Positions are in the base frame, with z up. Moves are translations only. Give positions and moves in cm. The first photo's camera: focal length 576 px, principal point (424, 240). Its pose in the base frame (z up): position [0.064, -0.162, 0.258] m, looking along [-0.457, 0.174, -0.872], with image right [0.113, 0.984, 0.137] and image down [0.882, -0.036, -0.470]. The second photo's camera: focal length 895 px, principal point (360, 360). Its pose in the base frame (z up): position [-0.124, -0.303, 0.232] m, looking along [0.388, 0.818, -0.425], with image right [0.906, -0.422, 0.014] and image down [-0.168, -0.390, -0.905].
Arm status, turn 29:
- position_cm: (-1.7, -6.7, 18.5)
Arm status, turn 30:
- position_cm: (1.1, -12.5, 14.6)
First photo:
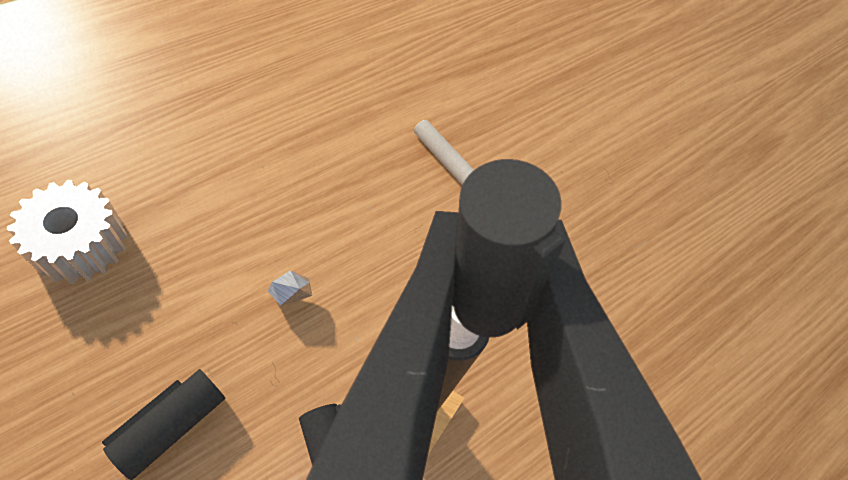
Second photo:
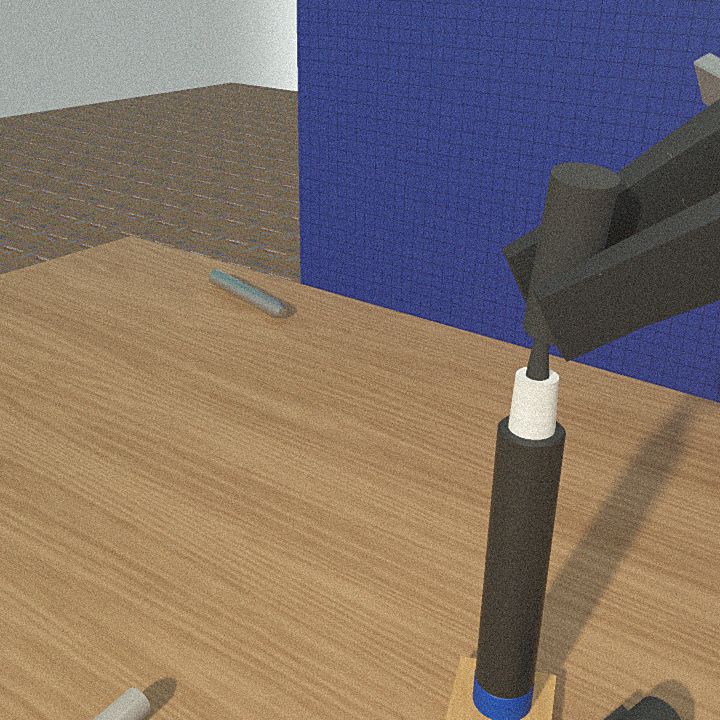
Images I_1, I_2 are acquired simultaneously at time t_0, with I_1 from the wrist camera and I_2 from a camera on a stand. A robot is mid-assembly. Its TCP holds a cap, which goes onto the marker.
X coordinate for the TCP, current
1.1 cm
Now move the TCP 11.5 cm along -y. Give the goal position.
(1.1, -24.0, 14.6)
